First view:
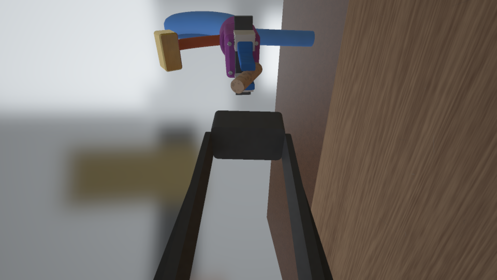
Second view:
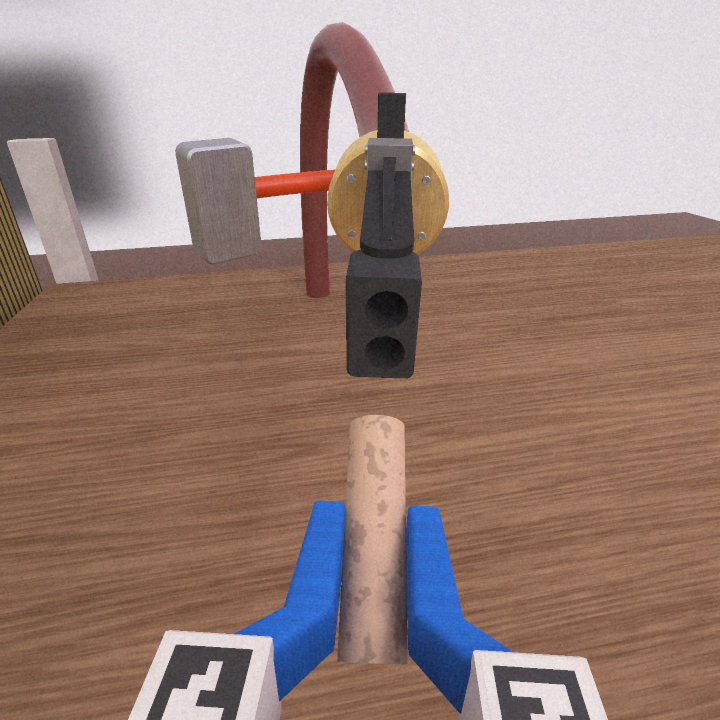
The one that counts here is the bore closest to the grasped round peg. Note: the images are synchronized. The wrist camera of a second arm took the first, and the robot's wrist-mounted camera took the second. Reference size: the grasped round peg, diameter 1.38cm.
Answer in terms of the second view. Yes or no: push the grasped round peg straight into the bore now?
No. Swing the grasped round peg's back end 22 deg nearer to the camera, pivoting on its tip. Move the grasped round peg 2 mm to the right and 2 mm further from the camera. Then push it straight in.
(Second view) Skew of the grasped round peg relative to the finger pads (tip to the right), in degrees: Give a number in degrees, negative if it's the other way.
-1
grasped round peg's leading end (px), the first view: [237, 86]
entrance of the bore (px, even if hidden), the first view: [235, 127]
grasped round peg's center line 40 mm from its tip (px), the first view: [253, 71]
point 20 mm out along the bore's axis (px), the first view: [237, 112]
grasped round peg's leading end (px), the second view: [377, 426]
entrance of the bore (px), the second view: [386, 310]
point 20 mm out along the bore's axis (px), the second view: [385, 341]
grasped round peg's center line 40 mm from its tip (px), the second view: [373, 605]
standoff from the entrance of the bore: 62 mm
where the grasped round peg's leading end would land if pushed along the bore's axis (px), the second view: [382, 304]
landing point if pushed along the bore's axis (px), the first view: [232, 125]
